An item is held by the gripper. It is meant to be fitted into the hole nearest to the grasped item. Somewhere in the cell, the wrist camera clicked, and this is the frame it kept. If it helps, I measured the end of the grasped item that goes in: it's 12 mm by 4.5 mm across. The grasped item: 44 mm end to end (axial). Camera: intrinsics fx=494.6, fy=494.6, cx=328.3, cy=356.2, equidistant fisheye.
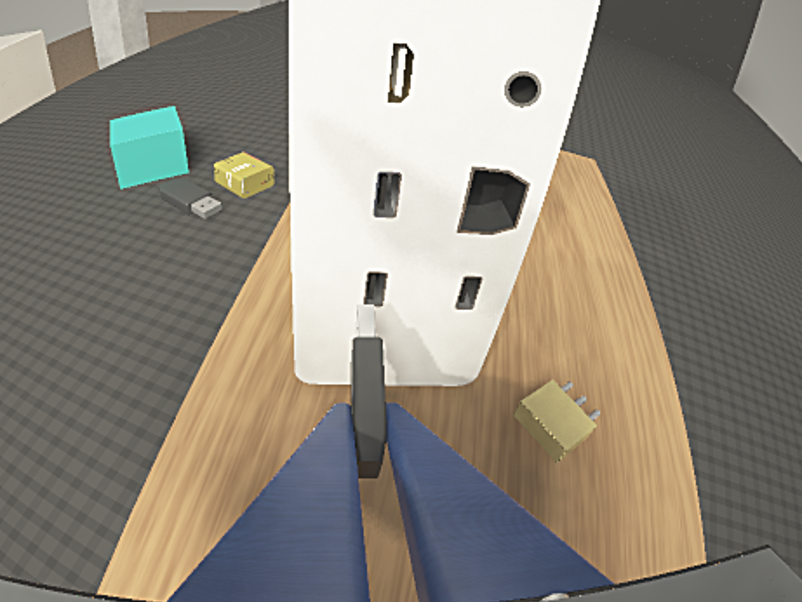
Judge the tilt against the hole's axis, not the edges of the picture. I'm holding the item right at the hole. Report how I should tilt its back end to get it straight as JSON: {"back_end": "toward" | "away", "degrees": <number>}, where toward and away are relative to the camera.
{"back_end": "toward", "degrees": 8}

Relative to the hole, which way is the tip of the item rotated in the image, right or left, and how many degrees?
Right, 2 degrees

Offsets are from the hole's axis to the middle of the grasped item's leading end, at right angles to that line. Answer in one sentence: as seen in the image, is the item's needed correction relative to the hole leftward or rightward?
Its needed correction is rightward.

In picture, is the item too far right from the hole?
No

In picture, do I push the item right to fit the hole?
Yes
